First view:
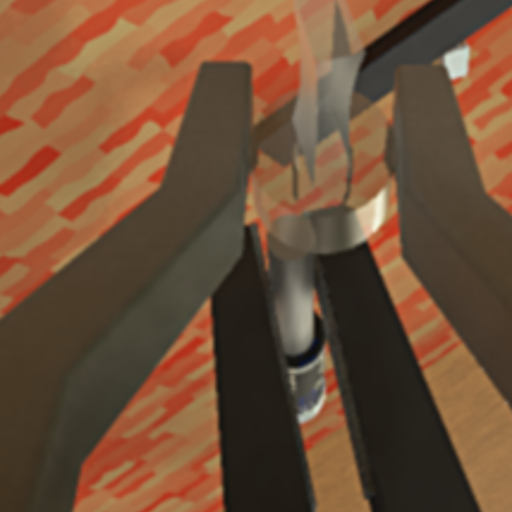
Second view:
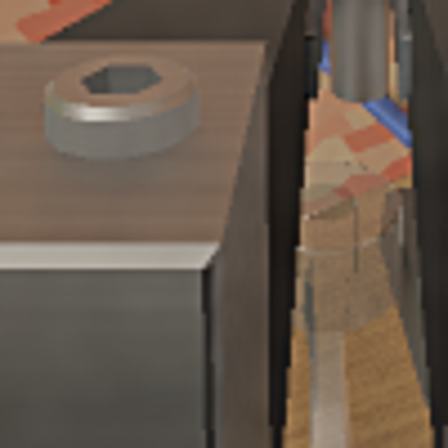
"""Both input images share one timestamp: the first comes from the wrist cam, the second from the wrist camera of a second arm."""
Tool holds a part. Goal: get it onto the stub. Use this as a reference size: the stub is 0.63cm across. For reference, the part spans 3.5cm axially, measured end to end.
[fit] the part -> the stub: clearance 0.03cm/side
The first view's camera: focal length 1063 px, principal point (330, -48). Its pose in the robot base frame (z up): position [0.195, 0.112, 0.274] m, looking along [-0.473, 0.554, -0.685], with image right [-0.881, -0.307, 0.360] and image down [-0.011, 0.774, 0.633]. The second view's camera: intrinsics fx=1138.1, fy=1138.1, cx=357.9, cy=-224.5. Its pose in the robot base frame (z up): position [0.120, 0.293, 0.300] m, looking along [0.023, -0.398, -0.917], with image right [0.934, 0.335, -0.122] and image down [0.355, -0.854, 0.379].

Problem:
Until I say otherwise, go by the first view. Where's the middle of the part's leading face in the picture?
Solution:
(321, 188)

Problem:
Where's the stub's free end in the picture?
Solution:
(290, 237)

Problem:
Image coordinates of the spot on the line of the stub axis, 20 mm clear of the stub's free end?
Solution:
(289, 163)

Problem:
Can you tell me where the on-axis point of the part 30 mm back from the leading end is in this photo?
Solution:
(325, 46)

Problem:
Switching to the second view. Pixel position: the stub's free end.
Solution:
(359, 87)

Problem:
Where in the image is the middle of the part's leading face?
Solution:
(326, 201)

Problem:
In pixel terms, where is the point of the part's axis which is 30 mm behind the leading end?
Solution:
(329, 431)

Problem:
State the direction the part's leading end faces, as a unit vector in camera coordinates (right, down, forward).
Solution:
[-0.01, -0.97, -0.24]

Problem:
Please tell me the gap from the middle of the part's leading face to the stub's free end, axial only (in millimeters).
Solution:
13 mm

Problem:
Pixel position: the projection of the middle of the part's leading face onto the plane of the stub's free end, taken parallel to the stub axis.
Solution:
(324, 90)

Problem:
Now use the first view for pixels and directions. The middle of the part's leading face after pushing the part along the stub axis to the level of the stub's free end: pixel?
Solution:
(320, 235)

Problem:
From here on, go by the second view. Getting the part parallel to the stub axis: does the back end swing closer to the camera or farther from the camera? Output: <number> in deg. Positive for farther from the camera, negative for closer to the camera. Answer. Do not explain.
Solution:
0

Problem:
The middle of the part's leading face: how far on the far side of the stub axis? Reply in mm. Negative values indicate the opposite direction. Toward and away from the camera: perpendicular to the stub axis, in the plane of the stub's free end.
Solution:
-1
